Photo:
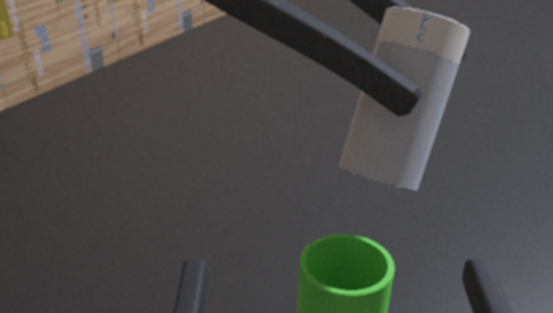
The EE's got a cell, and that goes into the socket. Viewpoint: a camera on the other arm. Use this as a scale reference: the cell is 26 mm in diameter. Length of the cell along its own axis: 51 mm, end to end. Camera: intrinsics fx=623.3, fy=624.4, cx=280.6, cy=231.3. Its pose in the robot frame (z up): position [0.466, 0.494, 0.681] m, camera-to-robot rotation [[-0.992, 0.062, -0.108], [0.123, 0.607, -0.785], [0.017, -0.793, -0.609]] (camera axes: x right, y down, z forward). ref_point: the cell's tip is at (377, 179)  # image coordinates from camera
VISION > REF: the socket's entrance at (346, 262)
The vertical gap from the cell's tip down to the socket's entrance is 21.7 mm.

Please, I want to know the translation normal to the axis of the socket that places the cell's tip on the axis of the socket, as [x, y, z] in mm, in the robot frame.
[11.1, 14.2, 0.0]
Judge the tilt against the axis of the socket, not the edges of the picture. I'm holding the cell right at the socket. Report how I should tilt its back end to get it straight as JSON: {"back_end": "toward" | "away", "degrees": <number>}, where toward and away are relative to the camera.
{"back_end": "toward", "degrees": 28.5}
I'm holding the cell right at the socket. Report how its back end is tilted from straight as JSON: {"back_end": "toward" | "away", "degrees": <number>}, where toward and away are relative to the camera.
{"back_end": "away", "degrees": 28.5}
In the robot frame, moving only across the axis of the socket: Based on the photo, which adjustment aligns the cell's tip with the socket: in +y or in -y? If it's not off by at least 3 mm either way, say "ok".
+y
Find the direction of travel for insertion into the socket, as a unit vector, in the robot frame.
[0.00, 0.00, -1.00]
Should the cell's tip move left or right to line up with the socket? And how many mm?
6.4 mm left
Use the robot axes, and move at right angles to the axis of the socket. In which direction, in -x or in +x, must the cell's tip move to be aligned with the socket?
+x
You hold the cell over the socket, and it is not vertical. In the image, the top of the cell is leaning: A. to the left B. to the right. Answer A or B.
B
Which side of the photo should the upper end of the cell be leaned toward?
The left.
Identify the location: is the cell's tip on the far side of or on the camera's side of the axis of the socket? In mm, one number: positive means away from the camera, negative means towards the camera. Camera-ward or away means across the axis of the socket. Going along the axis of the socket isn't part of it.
+16.8
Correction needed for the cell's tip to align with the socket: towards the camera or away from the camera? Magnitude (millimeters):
16.8 mm towards
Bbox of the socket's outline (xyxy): [305, 237, 388, 290]
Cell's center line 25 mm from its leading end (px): (401, 101)
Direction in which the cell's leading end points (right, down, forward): [-0.28, 0.94, 0.18]
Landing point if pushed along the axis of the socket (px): (370, 233)
